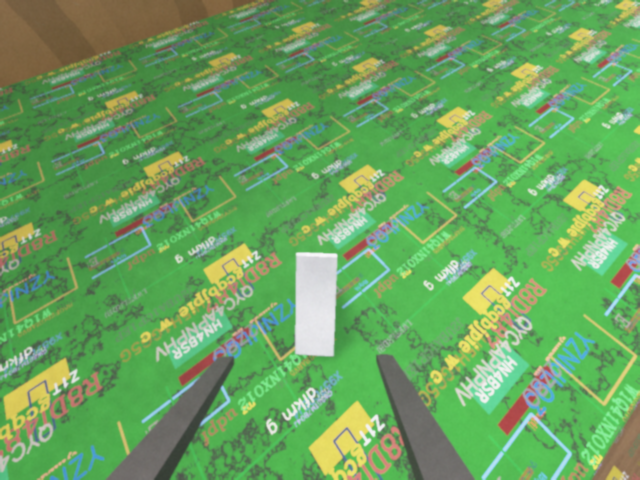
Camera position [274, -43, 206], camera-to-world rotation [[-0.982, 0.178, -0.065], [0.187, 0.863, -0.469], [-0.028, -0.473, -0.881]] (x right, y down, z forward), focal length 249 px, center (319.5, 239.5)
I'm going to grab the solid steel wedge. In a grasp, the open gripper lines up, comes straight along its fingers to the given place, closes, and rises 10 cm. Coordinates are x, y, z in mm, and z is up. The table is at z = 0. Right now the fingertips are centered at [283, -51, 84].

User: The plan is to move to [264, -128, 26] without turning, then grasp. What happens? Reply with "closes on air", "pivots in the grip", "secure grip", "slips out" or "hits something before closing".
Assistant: secure grip

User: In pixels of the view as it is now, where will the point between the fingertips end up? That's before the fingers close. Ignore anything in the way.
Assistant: [318, 252]

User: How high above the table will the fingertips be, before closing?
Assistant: 26 mm
